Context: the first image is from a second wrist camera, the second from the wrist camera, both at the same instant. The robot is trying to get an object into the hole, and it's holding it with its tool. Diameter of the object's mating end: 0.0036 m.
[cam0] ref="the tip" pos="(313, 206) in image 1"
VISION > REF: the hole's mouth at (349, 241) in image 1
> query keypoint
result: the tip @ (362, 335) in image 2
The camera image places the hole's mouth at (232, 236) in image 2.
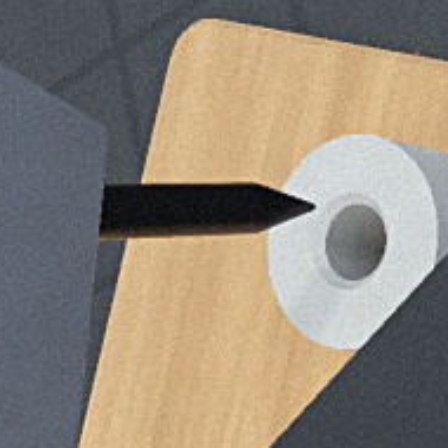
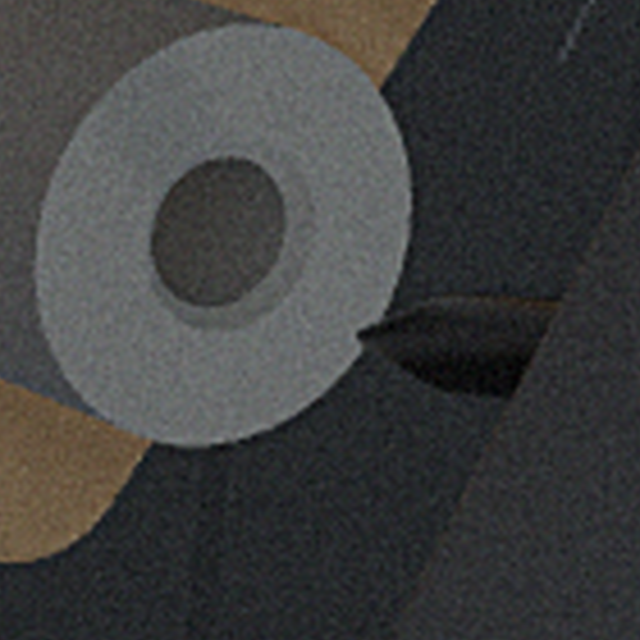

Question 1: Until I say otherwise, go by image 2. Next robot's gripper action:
Tilt the object's back end 10° toward the bottom of the picture and 8° further from the camera, pivoting on its tip. Move the object 1.7 mm toward the top of the picture and 1.7 mm nearer to the camera. Then push it straight in.
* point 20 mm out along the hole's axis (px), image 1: (157, 207)
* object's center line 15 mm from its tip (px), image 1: (137, 211)
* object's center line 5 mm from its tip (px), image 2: (447, 342)
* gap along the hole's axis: 6.4 mm
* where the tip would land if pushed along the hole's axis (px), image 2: (250, 293)
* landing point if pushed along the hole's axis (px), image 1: (369, 217)
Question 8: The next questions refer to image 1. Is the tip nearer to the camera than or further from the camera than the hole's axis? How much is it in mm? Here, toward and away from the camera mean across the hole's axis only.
nearer, 1.4 mm
